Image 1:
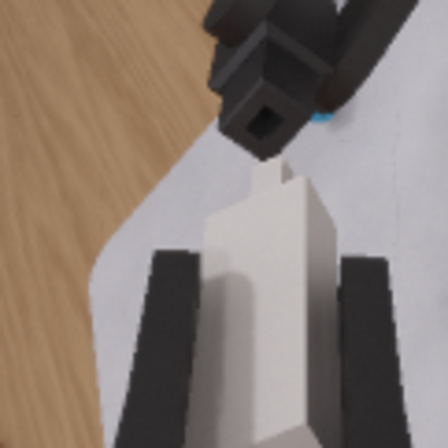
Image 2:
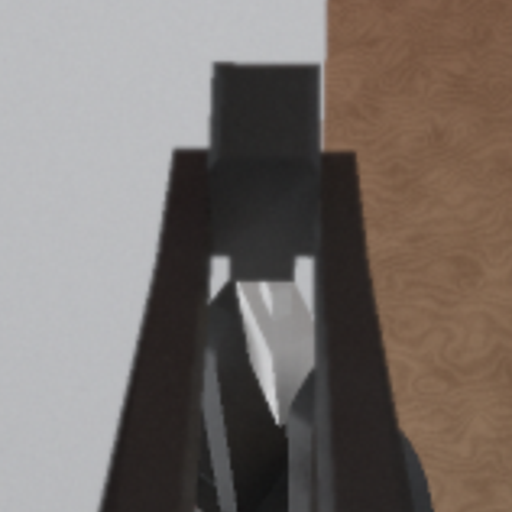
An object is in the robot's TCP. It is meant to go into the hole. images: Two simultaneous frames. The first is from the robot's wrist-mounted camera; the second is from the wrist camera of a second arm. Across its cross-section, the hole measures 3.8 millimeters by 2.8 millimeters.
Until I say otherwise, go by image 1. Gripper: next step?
Turn the object 25 degrees counterclockwise, as seen from its tail end. Shift the object 1.4 mm left and 0.6 mm closer to the camera. Then push it straight in.
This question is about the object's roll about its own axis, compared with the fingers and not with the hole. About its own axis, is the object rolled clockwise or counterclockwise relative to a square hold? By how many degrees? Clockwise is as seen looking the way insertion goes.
counterclockwise, 29 degrees
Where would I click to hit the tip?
[273, 169]
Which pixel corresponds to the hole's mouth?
[265, 124]
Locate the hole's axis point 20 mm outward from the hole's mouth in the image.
[254, 212]
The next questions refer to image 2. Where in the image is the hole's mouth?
[262, 248]
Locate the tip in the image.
[274, 277]
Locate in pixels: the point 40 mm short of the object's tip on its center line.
[282, 368]
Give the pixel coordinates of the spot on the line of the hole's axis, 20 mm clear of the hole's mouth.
[261, 304]
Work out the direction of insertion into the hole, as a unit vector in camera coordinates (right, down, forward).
[0.03, -0.54, -0.84]
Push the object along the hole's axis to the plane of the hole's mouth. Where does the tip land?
[275, 249]
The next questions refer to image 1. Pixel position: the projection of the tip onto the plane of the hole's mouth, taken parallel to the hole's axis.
[277, 130]
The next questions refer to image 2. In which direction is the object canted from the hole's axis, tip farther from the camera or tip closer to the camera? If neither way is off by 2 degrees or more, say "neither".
neither
